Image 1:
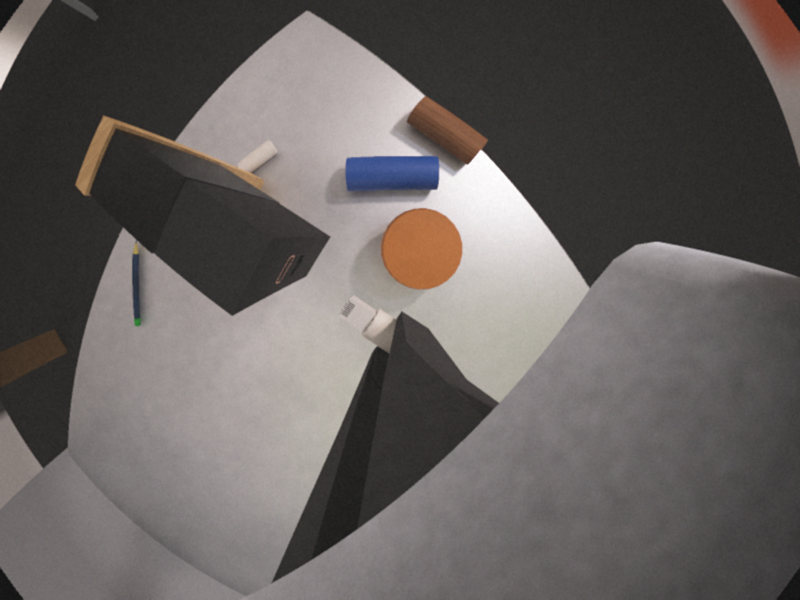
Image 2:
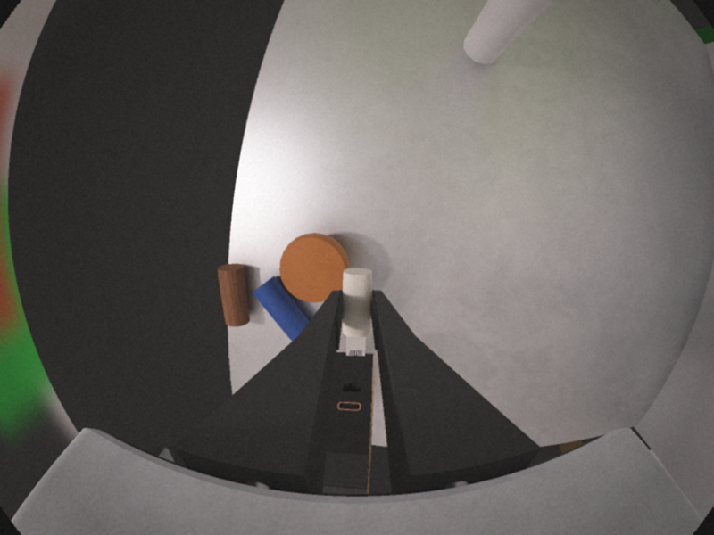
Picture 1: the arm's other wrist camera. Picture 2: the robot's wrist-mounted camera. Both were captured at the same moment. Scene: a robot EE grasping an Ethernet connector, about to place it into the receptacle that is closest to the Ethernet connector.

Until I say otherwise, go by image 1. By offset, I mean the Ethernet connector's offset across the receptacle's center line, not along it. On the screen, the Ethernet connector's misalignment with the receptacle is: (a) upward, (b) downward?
(b) downward
